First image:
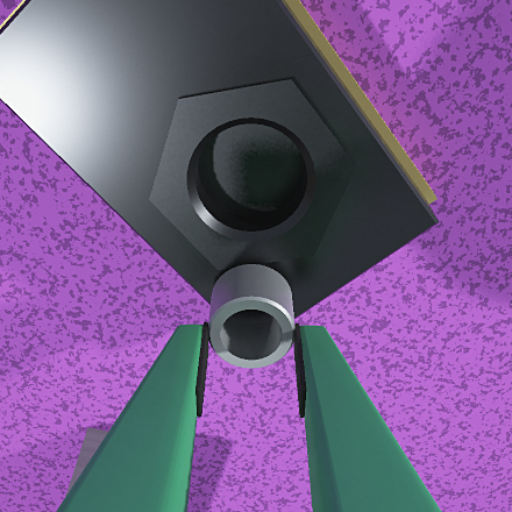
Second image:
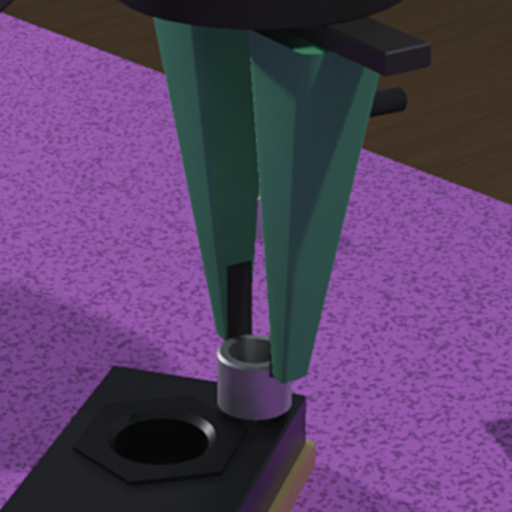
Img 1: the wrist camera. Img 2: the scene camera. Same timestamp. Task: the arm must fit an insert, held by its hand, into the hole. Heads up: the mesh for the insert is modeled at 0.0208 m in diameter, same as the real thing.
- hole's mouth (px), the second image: (161, 436)
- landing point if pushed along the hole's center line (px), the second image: (254, 406)
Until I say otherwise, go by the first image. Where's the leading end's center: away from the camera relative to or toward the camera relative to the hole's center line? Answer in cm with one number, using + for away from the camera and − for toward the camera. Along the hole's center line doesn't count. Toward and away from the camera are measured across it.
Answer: 3.06
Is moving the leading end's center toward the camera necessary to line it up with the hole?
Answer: yes
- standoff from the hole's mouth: 0.17 cm
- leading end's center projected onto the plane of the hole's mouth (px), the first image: (251, 296)
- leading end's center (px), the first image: (251, 299)
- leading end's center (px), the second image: (254, 401)
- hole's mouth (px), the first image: (251, 183)
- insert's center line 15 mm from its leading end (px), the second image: (254, 353)
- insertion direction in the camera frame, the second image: [0.03, 0.92, 0.38]
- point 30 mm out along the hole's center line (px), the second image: (158, 338)
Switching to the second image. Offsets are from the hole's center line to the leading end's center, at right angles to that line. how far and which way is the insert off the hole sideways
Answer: 26.0 mm right
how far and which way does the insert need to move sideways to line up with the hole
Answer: 26.0 mm left
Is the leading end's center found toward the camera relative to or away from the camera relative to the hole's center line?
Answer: away
